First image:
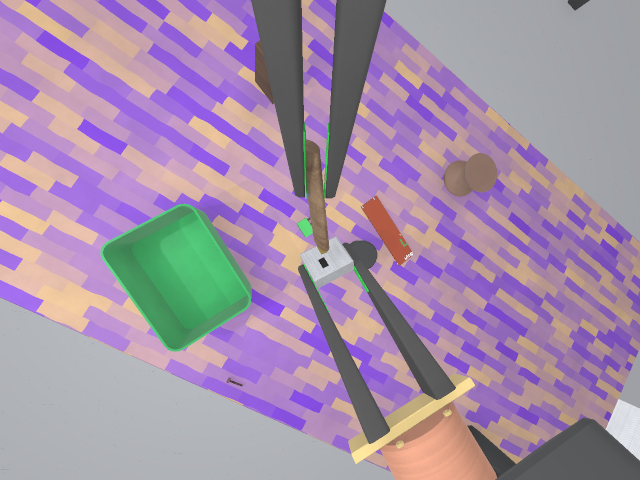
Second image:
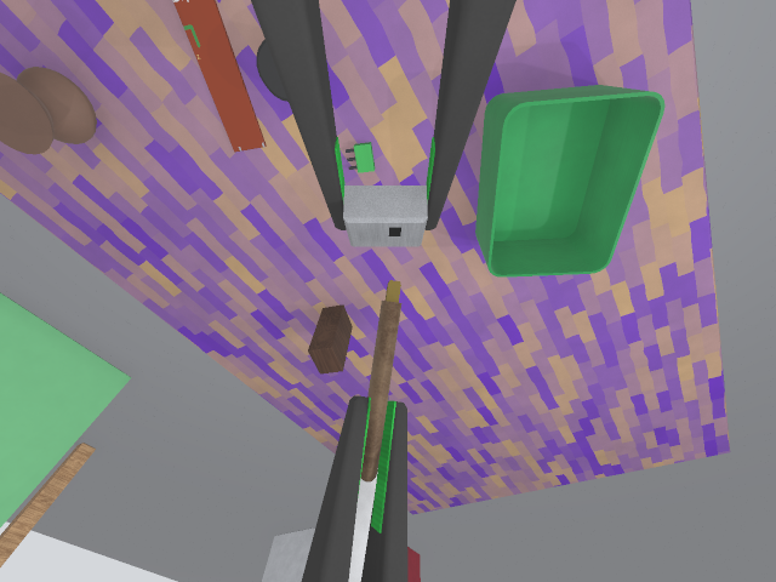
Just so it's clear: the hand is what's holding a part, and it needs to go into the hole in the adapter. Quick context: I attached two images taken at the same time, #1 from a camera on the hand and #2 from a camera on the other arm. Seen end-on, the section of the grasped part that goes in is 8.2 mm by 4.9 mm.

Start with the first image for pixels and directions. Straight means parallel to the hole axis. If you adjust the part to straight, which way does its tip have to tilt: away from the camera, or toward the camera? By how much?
Away from the camera, 15 degrees
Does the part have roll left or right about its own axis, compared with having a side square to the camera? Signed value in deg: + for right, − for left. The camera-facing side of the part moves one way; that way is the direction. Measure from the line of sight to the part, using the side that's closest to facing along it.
17
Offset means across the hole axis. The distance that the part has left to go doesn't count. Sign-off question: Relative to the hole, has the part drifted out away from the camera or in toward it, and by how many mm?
In toward the camera, 2.8 mm
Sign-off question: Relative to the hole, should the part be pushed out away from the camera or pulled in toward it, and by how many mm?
Out away from the camera, 2.8 mm
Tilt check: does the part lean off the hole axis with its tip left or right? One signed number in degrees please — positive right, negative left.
-4
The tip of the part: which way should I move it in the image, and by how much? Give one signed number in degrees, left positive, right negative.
-4°
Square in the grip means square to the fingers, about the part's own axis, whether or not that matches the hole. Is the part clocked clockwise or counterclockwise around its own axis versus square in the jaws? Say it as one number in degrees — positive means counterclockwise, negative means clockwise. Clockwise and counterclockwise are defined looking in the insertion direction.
22
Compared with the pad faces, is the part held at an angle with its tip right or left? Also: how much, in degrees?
Right, 7 degrees
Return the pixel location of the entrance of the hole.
[323, 262]
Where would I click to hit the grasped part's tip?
[322, 250]
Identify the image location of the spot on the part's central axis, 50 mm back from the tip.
[314, 185]
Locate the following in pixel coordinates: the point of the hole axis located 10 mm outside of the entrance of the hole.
[321, 256]
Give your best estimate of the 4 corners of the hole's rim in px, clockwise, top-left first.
[317, 260], [323, 257], [329, 265], [323, 268]
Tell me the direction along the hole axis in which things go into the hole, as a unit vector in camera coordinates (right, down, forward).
[0.12, 0.54, 0.84]
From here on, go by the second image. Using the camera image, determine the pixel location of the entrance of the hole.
[394, 232]
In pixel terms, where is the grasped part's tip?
[394, 281]
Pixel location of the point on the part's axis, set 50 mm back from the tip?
[376, 408]
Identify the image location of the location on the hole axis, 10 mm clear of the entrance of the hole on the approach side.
[395, 254]
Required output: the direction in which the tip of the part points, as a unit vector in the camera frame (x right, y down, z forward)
[0.14, -0.99, 0.03]
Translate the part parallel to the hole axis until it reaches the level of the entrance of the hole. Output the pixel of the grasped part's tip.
[394, 228]
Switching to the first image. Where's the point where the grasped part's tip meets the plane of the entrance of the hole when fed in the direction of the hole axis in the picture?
[325, 265]
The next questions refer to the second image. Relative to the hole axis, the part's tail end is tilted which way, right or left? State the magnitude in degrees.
Left, 9 degrees
